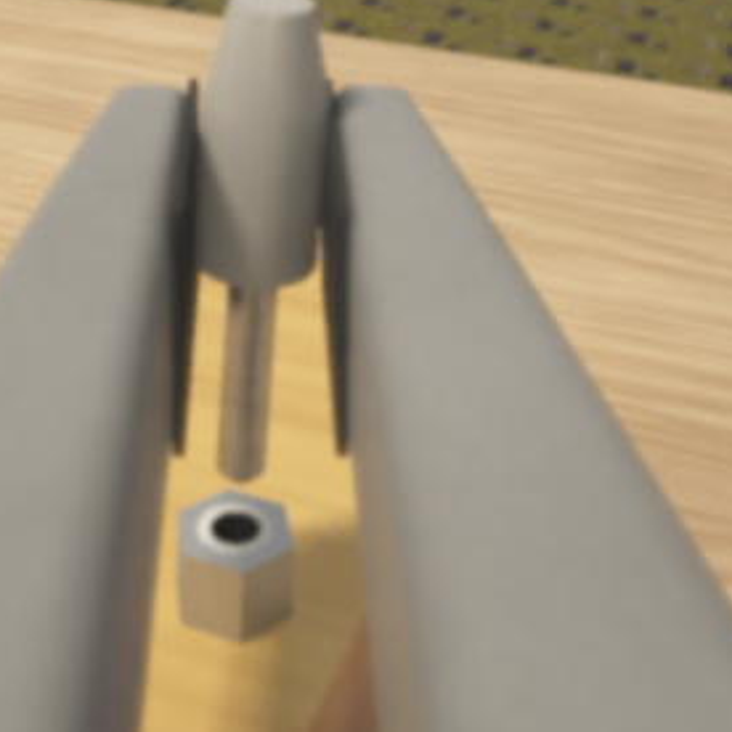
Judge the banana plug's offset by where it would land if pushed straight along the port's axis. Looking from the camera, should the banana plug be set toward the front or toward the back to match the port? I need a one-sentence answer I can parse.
It should be set toward the back.
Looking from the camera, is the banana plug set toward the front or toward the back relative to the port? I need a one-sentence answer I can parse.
It is set toward the front.
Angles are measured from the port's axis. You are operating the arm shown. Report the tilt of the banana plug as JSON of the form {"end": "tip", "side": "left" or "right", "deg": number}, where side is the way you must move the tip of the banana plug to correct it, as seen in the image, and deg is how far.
{"end": "tip", "side": "right", "deg": 2}
